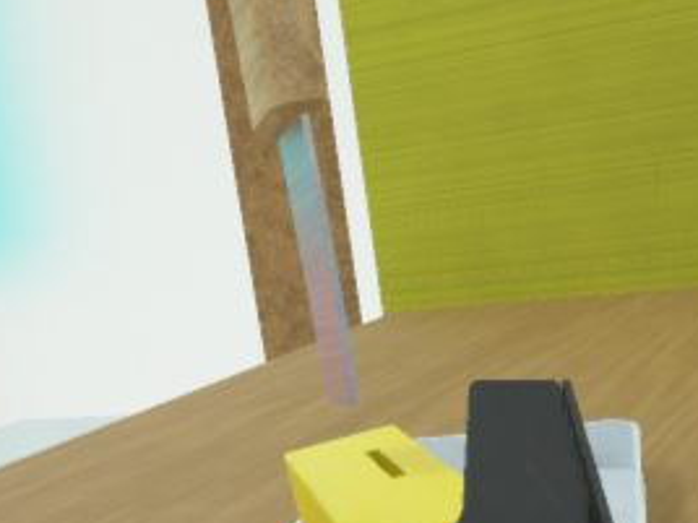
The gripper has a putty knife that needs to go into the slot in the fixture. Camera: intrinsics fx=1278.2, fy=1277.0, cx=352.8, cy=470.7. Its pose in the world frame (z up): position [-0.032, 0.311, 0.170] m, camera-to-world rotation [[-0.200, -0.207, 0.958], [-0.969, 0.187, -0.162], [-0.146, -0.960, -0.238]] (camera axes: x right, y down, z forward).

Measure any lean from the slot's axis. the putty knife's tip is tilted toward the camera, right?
yes
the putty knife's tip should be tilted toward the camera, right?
no
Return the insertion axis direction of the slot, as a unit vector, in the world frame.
[0.00, -0.08, -1.00]
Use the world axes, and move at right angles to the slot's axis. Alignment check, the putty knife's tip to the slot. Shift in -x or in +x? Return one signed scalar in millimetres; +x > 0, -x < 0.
-1.1
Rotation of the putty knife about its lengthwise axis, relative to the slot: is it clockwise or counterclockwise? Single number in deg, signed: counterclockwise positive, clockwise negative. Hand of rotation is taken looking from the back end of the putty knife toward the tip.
3
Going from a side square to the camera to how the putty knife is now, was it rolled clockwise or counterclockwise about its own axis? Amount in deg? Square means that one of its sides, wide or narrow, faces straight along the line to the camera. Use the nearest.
12 degrees counterclockwise
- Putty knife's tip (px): (345, 406)
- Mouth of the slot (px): (384, 462)
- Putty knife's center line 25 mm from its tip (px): (318, 263)
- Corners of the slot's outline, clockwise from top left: (363, 452), (377, 448), (407, 474), (392, 478)
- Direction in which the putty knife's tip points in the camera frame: [0.19, 0.98, 0.10]
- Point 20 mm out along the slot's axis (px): (359, 352)
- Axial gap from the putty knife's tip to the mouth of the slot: 11.4 mm
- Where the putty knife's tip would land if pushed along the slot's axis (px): (359, 468)
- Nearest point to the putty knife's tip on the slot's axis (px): (370, 401)
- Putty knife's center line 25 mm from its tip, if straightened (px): (312, 264)
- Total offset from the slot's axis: 4.5 mm
